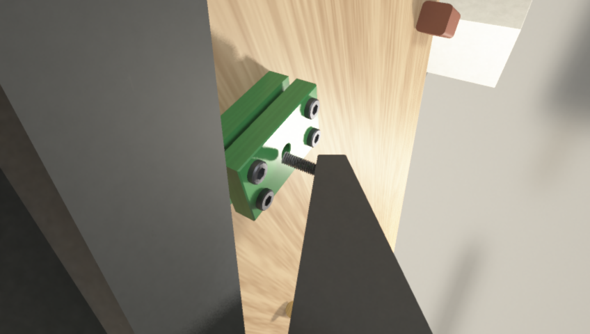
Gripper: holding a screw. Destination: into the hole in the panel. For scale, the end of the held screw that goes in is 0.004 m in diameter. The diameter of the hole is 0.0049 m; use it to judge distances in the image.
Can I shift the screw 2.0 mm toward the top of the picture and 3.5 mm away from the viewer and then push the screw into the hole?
Not yet. Tilt the screw's back end 14° toward the viewer, pivoting on its tip. Then make that move, and guide it straight in.
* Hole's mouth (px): [286, 151]
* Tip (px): [283, 157]
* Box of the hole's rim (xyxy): [282, 143, 290, 158]
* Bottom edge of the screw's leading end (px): [281, 163]
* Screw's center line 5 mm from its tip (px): [299, 163]
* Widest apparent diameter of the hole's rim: 16 px
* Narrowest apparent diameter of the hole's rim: 7 px
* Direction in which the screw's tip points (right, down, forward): [-0.92, -0.37, 0.16]
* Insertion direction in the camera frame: [-0.85, -0.35, 0.40]
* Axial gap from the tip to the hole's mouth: 1.6 mm
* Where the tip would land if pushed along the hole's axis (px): [279, 155]
